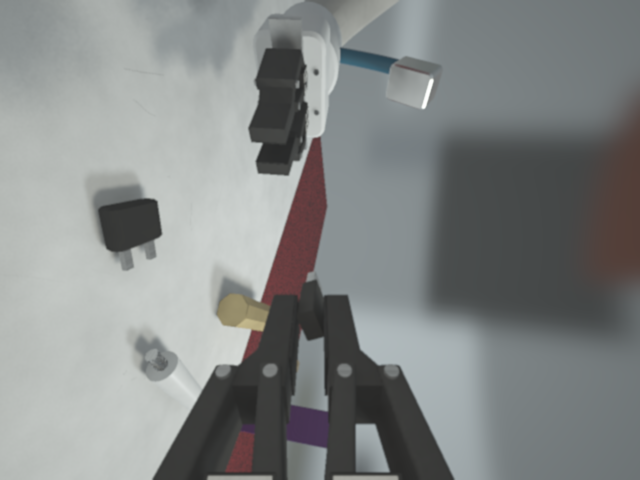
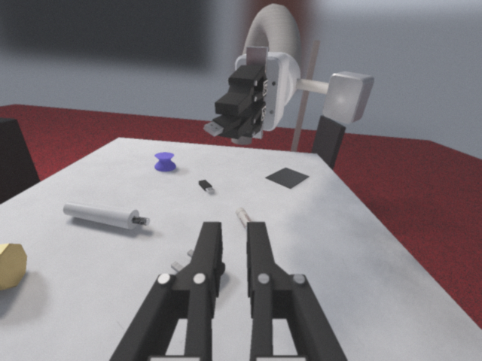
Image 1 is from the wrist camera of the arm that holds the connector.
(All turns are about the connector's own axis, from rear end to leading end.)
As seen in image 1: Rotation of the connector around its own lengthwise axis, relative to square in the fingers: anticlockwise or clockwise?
anticlockwise

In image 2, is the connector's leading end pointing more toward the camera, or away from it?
toward

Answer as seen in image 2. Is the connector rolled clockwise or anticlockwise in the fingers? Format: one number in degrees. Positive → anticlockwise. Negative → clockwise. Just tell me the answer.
-20

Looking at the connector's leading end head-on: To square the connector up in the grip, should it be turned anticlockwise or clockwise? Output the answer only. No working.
anticlockwise

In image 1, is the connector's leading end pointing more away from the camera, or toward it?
away
